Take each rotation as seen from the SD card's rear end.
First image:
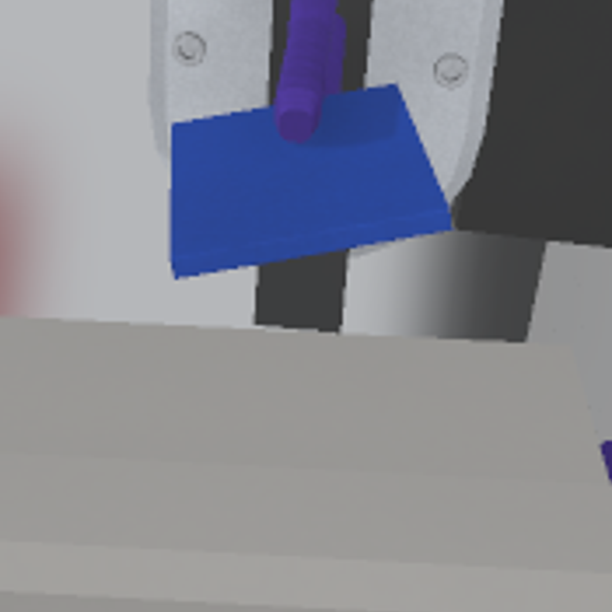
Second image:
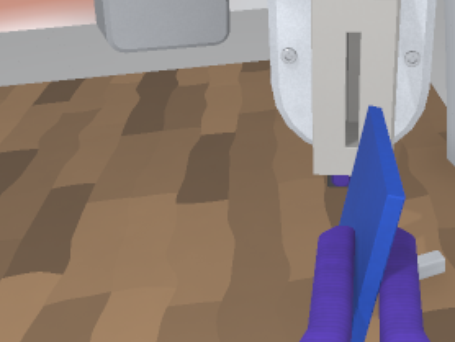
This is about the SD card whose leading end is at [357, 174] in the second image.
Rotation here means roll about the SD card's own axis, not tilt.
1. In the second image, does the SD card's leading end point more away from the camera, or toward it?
Away
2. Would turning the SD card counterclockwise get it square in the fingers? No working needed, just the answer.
Yes
